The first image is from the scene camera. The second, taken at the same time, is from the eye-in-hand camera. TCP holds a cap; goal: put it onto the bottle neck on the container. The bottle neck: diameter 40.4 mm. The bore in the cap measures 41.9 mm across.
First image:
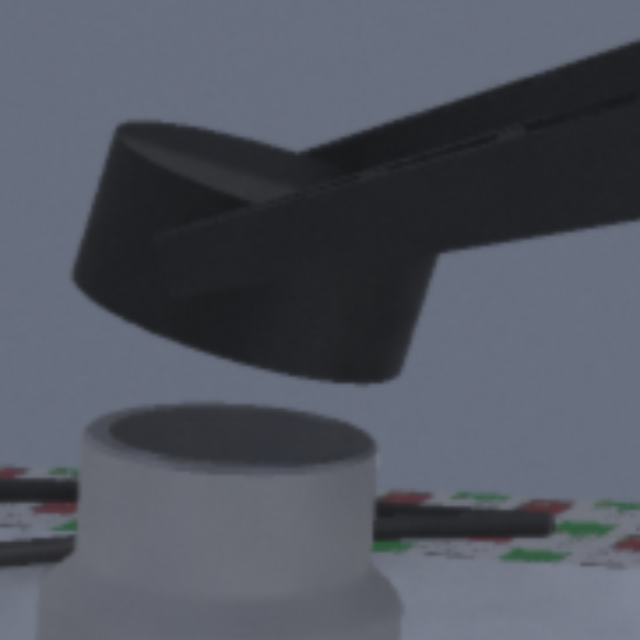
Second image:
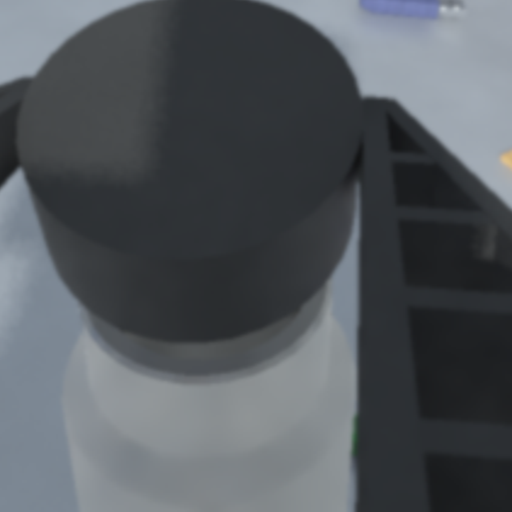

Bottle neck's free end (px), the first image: [231, 434]
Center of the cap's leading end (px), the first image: [237, 322]
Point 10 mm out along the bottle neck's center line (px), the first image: [235, 363]
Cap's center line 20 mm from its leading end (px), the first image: [280, 185]
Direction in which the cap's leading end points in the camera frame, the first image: [-0.31, 0.94, 0.14]
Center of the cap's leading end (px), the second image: [201, 199]
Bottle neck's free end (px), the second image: [206, 275]
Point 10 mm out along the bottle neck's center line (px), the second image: [204, 228]
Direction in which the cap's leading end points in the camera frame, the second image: [0.00, 0.72, 0.69]
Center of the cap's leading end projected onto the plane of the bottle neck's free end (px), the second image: [204, 275]
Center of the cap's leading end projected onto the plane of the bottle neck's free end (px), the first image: [231, 434]
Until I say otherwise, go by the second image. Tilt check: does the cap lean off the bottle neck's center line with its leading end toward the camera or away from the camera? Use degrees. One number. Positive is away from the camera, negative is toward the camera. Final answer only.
13
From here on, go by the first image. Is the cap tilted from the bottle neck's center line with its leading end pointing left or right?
Left
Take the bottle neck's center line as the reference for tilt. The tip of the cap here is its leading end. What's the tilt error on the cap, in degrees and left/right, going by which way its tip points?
13° left
